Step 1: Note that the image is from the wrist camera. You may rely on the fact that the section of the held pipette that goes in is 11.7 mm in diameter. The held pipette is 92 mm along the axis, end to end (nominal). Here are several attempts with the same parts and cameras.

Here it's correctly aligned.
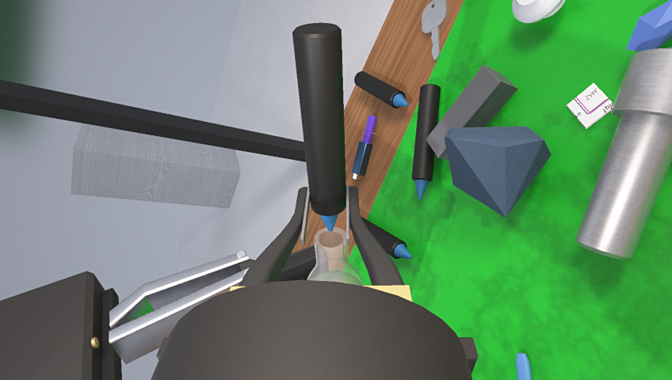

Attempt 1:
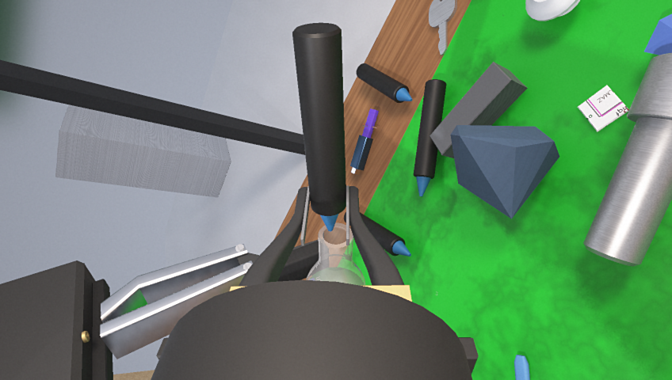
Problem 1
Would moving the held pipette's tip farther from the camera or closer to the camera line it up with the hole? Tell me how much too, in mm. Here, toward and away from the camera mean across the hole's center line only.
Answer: closer, 3.3 mm
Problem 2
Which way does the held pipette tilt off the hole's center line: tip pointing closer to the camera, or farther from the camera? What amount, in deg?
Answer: closer, 1.2°
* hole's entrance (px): [335, 234]

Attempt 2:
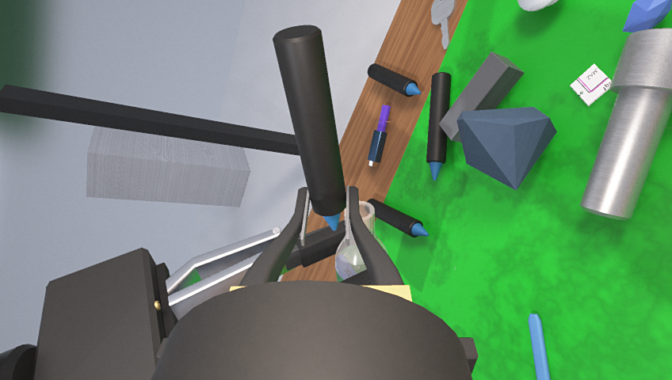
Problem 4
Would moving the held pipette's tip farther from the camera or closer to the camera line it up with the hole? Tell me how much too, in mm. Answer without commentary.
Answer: farther, 24.4 mm
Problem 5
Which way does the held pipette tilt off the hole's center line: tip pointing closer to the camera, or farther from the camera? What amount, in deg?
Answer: farther, 0.7°
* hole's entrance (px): [359, 210]

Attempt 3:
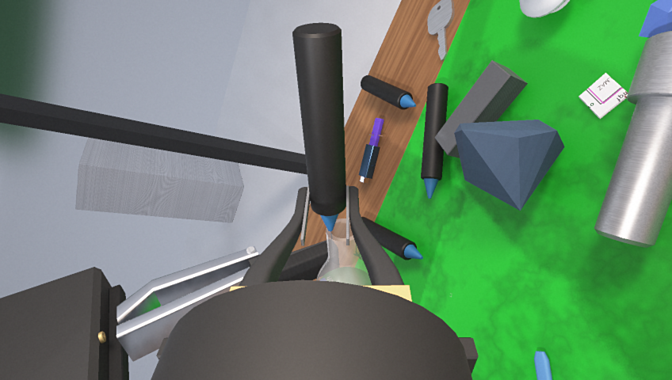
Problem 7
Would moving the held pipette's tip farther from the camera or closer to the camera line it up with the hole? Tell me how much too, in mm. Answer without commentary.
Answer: closer, 0.3 mm
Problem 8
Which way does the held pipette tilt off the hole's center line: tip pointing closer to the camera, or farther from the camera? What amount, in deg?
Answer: farther, 2.4°
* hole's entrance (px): [343, 229]

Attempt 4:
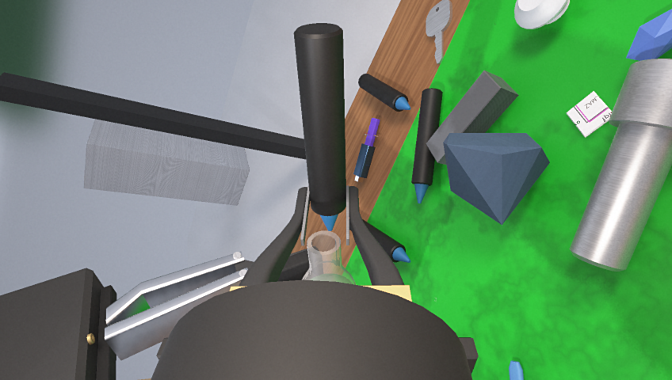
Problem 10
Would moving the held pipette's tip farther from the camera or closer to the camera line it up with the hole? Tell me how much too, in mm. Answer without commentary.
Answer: closer, 0.1 mm
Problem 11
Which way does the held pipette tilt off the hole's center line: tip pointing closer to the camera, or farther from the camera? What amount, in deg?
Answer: farther, 0.3°
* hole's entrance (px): [323, 242]

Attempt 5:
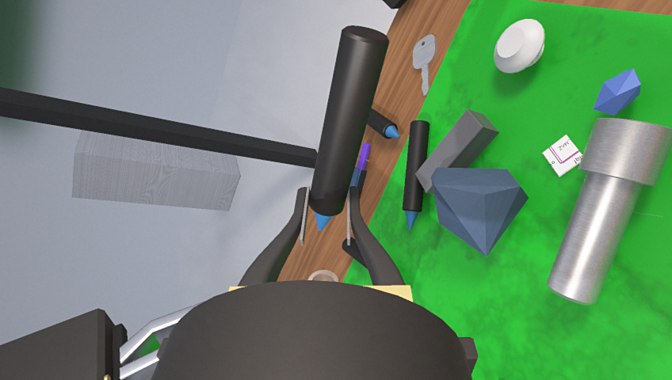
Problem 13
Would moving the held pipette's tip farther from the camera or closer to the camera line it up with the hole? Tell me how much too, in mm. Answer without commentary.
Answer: closer, 2.6 mm
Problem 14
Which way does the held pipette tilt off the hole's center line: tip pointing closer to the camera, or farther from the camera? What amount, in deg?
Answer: farther, 1.8°
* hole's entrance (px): [322, 282]

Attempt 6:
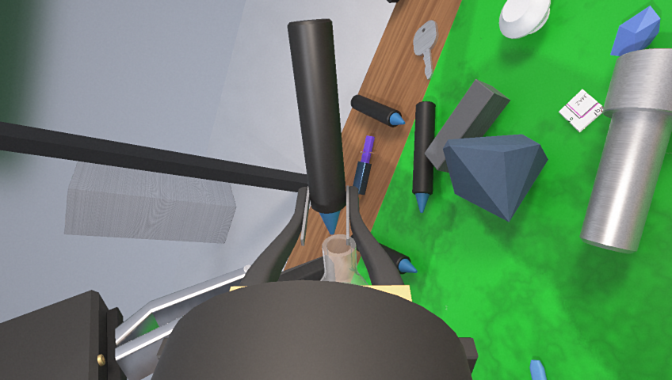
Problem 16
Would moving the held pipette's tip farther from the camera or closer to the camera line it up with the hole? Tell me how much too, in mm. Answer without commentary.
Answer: farther, 3.2 mm
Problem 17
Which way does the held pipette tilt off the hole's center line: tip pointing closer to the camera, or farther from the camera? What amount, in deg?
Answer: closer, 5.7°
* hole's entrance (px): [339, 245]

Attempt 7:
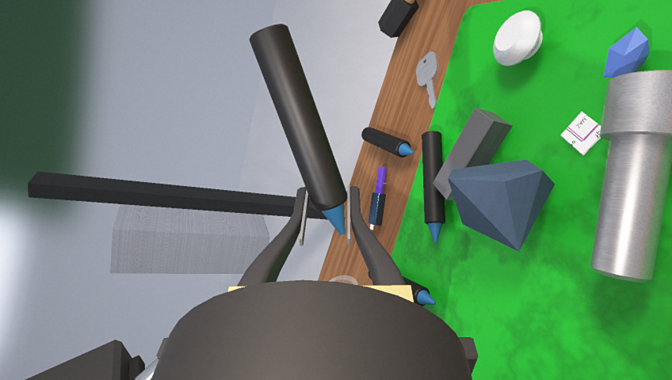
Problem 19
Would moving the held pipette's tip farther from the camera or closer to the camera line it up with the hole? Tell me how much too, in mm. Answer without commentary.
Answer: farther, 1.0 mm
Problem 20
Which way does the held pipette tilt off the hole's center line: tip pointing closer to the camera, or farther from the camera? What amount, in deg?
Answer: closer, 14.2°
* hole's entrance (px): [341, 286]
